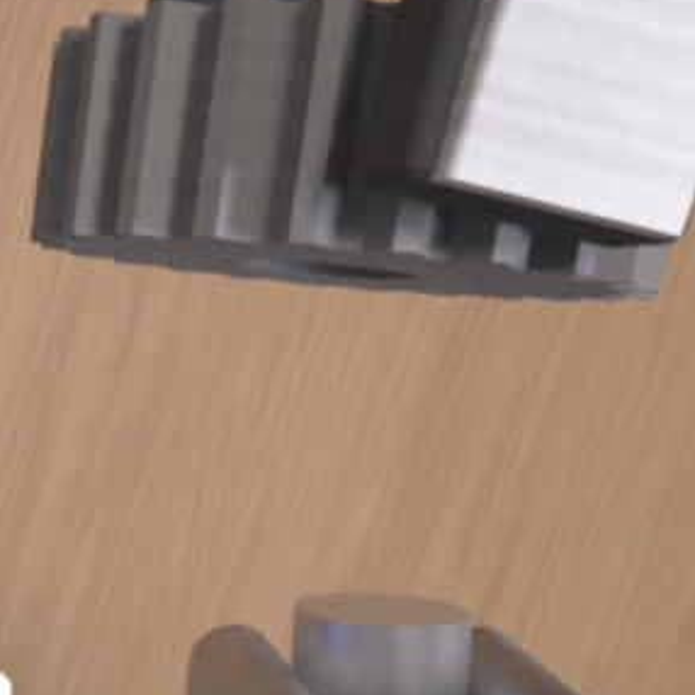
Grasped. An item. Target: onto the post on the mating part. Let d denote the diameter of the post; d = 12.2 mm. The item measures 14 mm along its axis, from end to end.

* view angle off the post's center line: 79 degrees
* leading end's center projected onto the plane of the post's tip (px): [308, 608]

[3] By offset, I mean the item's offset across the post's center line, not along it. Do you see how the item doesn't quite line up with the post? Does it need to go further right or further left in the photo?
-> It needs to go further right.

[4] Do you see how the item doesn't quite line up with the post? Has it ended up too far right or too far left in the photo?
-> It's ended up too far left.
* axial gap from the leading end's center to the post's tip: 0.024 m
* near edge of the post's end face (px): [382, 626]
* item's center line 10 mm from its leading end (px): [347, 123]
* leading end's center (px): [325, 269]

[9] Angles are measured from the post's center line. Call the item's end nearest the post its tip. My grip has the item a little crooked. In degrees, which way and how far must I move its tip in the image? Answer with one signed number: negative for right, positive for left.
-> -6°
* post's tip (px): [381, 608]

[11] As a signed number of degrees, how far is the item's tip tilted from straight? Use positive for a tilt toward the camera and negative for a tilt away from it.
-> +3°

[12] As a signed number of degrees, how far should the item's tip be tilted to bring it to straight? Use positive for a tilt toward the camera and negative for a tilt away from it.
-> -3°
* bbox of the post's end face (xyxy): [293, 592, 471, 627]
